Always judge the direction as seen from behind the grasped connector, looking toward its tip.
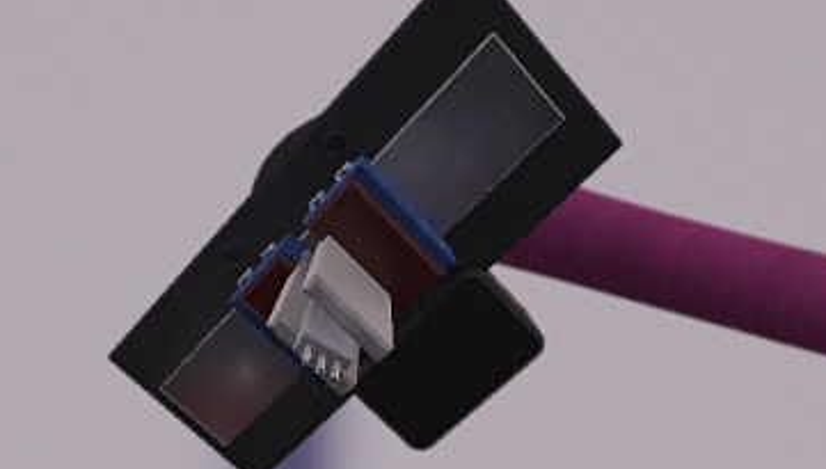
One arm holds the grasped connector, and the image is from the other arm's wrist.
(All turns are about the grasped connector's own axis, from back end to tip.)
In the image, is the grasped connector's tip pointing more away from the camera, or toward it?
Toward

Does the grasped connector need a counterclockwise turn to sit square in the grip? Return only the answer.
Yes

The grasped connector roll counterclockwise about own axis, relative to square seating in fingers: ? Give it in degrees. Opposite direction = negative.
-13
